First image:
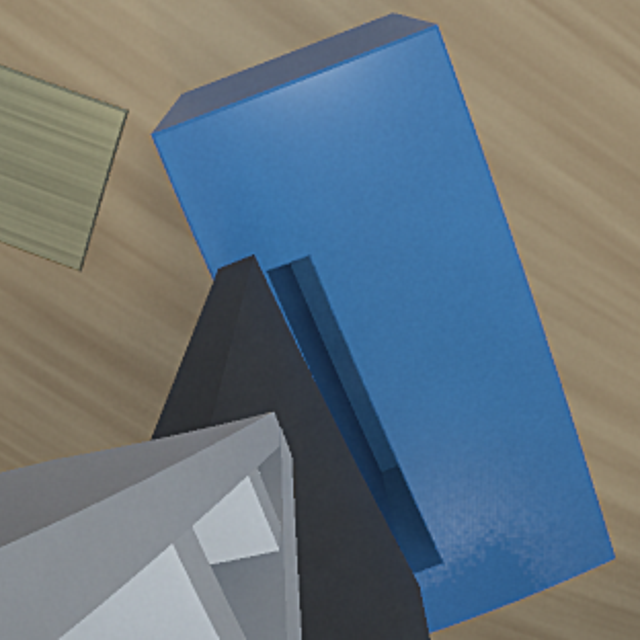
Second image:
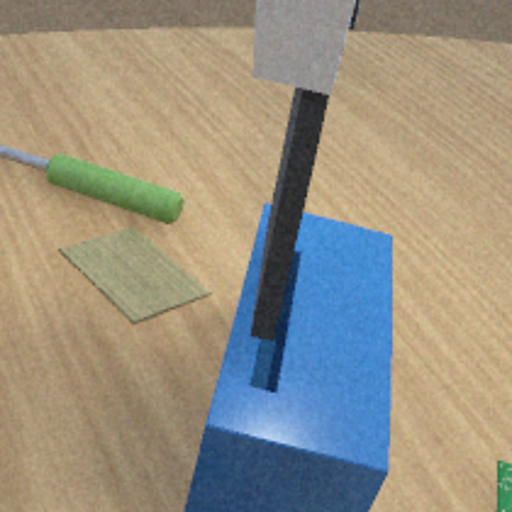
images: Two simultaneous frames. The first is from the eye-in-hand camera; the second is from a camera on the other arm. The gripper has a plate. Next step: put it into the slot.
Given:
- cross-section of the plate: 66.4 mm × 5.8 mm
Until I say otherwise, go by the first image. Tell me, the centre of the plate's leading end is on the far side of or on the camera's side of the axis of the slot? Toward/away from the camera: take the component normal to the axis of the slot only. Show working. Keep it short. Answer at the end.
The first image: leading end at [325, 444], slot at [362, 436]
The second image: leading end at [270, 273], slot at [278, 311]
Let g be the gap along the axis, d the offset away from the first image's camera, and s the offset to the right in the first image
s ≈ -6.1 mm
In the first image it looks 0.1 mm out along the axis: 0.53 g + 0.85 d + 0.03 s = 0.1
In the second image it looks 9.6 mm out along the axis: 0.8 g - 0.59 d - 0.1 s = 9.6
Solving: g = 7.9 mm, d = -4.6 mm
=> Camera's side

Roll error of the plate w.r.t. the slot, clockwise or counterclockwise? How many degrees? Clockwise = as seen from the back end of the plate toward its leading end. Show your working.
Across its leading end, its midline runs from [308, 450] to [343, 437]
Matched to the slot, that would run from [308, 449] to [343, 438]
So it's rolled about 2° counterclockwise
=> 2° counterclockwise

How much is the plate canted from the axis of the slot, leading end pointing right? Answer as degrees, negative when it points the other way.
2

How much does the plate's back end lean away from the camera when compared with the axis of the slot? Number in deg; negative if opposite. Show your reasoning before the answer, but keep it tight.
Leading end at [325, 444]
30 mm back along its center line: [329, 551]
If it were straight, that would be at [342, 562]
The difference has a component of 11.9 px towards the camera
At about 5.85 px/mm, that's 11.9 / 5.85 = 2.0 mm
Its back end leans asin(2.0 / 30) = 4° that way, so its leading end points away from the camera
=> -4

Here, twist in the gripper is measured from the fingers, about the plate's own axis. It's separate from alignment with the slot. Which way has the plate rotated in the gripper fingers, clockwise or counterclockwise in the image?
Counterclockwise

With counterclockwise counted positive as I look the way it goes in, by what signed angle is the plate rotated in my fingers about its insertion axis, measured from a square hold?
6°

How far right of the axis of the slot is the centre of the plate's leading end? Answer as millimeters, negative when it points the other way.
-6.1

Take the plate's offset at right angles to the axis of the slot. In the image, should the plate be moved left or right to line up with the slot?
Right
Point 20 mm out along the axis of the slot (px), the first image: [377, 503]
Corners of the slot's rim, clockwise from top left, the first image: [266, 272], [308, 256], [443, 564], [407, 577]
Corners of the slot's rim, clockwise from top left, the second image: [279, 246], [300, 252], [276, 392], [249, 385]
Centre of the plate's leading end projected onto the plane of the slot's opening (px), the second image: [264, 295]
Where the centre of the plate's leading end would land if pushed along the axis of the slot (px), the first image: [322, 419]

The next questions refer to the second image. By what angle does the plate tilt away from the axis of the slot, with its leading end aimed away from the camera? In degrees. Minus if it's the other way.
-4

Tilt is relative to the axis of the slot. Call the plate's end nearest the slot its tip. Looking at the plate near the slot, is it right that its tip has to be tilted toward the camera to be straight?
No
